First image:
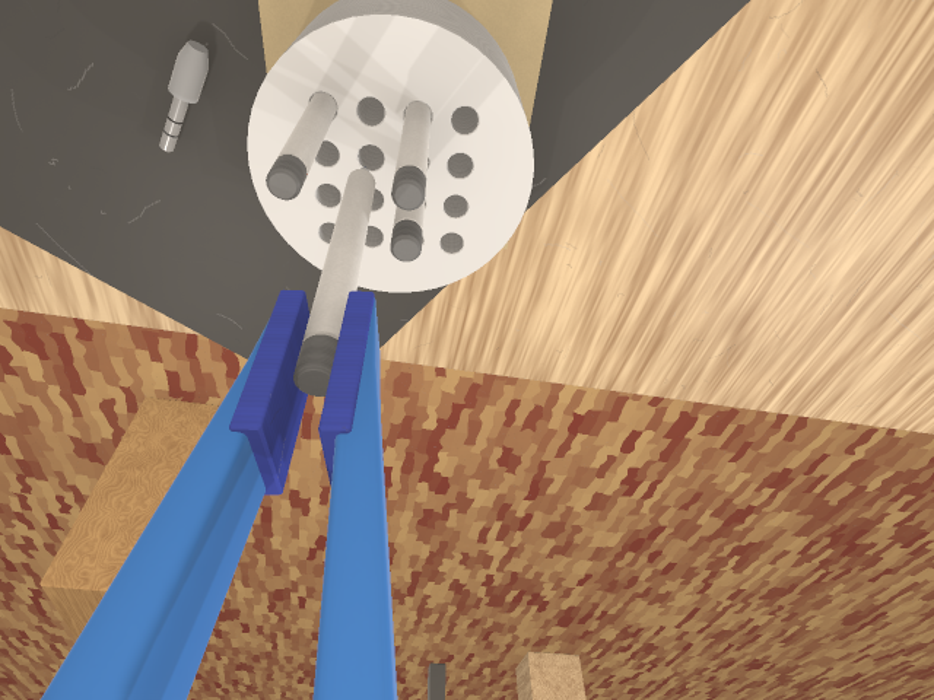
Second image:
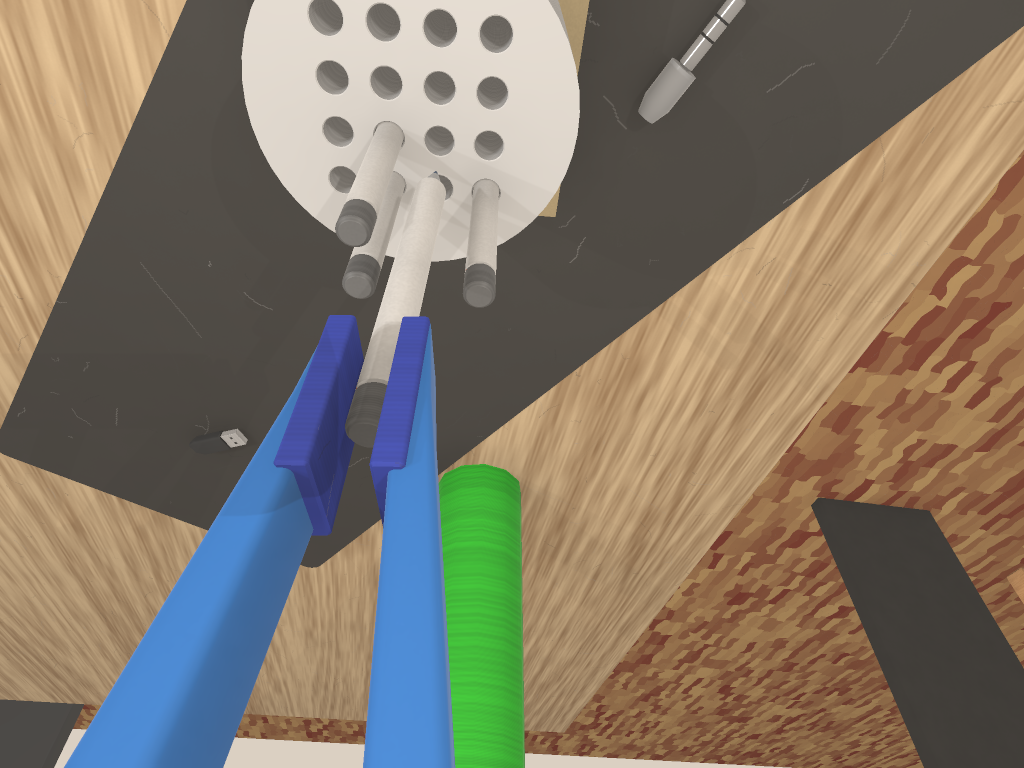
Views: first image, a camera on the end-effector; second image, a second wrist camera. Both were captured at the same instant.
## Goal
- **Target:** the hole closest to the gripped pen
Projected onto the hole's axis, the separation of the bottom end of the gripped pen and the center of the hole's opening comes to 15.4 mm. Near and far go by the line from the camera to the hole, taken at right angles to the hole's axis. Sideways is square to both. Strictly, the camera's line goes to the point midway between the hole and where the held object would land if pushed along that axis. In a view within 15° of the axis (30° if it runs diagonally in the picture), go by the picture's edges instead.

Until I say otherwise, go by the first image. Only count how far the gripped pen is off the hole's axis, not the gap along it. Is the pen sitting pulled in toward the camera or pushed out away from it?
Pulled in toward the camera, 2.9 mm.

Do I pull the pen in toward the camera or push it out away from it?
Push it out away from the camera, 2.9 mm.

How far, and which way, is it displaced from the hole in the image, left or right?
1.1 mm left

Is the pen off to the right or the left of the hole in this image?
The left

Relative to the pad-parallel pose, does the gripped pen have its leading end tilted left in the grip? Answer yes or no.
yes

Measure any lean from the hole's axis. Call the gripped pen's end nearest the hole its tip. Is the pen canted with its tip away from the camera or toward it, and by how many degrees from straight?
Tip away from the camera, 1.8°

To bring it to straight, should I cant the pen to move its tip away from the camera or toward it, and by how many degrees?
Tip toward the camera, 1.8°

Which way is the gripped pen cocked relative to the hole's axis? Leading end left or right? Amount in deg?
left, 1.1°
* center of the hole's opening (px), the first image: (370, 158)
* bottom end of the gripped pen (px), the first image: (364, 167)
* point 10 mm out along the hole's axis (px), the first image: (367, 169)
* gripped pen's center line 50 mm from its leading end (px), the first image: (347, 242)
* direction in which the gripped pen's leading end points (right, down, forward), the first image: [-0.03, -0.65, 0.76]
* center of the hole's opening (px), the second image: (439, 141)
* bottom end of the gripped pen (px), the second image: (435, 172)
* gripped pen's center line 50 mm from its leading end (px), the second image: (411, 266)
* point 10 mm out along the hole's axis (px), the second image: (436, 154)
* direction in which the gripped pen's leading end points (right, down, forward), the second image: [0.03, -0.71, 0.70]
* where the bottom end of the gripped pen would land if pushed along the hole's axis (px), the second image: (440, 151)
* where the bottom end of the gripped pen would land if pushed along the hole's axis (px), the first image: (369, 149)
